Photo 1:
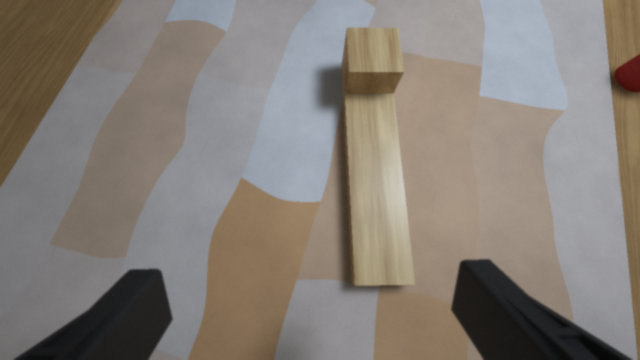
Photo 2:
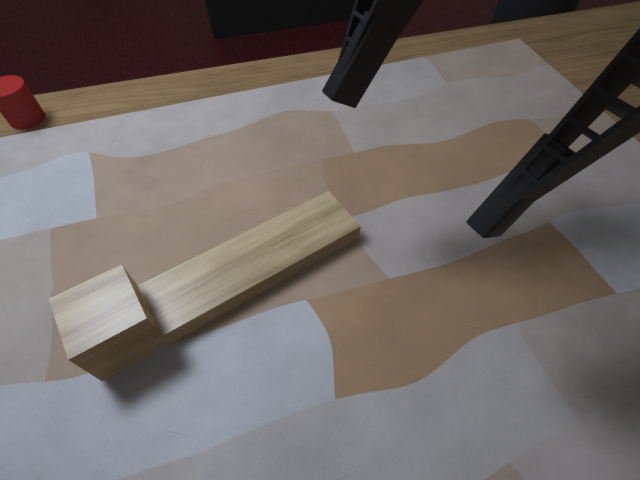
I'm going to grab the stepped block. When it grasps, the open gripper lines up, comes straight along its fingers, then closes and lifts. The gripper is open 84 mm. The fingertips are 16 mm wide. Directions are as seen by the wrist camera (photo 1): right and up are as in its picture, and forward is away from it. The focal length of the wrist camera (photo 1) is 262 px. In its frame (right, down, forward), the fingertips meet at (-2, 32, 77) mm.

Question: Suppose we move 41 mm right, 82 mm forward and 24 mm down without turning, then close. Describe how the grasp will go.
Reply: It's held firmly, and lifts cleanly.

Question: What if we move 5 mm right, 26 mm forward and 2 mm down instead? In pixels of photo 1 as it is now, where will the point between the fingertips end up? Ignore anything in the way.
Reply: (327, 266)

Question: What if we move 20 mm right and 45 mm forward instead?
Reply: (359, 249)

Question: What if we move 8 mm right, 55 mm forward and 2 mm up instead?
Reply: (331, 240)

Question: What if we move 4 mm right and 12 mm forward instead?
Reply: (325, 275)

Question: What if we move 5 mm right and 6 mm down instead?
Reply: (330, 309)

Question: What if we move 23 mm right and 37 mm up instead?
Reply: (391, 163)

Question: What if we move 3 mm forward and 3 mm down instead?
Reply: (314, 295)
